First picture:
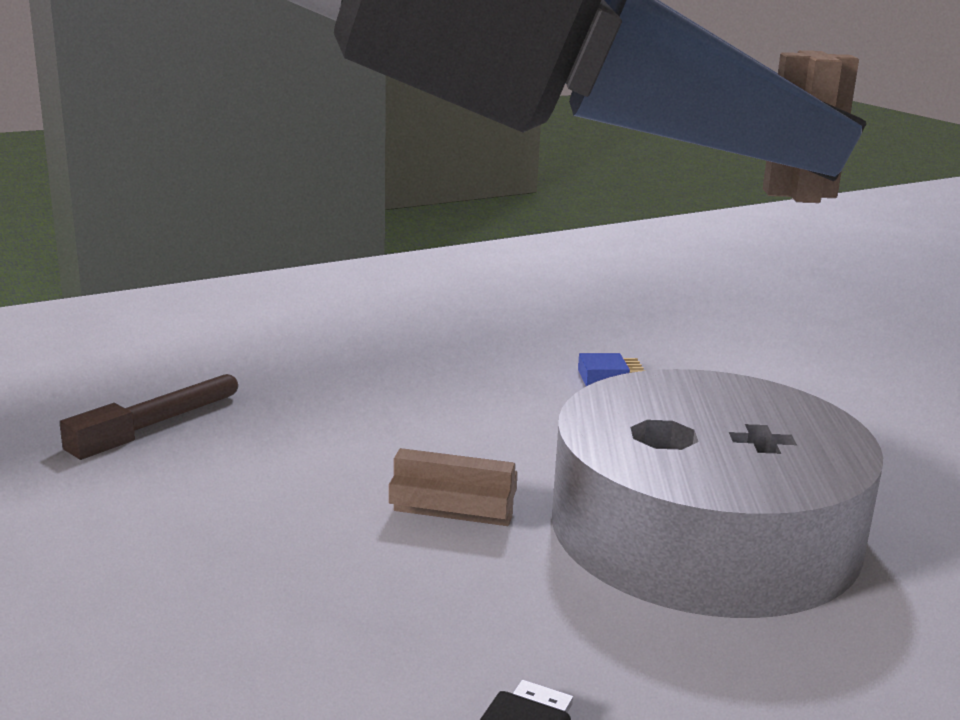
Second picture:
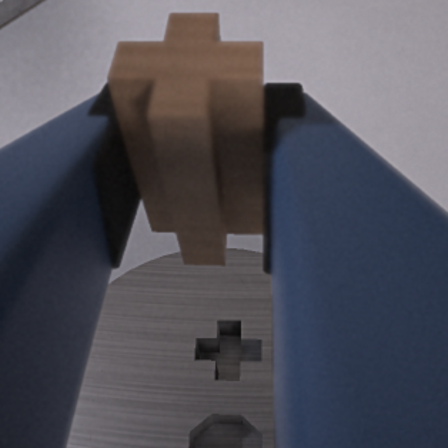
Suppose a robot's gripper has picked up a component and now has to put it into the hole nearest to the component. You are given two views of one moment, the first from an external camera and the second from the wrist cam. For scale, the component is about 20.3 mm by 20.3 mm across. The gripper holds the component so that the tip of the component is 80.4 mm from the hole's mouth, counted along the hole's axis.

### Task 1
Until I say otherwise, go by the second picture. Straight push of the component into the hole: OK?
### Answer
Yes. It's lined up and straight, so push it straight in.
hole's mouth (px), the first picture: (762, 438)
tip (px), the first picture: (799, 194)
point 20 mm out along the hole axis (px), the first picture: (771, 381)
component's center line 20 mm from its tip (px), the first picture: (809, 126)
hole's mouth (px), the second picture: (228, 349)
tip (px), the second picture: (208, 218)
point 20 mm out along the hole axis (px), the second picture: (224, 328)
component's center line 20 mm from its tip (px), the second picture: (198, 152)
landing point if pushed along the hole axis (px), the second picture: (228, 350)
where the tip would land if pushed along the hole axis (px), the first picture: (762, 438)
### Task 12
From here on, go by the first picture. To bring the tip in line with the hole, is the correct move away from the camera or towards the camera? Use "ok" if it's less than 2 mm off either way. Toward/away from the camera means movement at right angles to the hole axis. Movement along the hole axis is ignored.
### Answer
ok
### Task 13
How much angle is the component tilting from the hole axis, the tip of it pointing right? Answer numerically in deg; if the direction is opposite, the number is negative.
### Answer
0
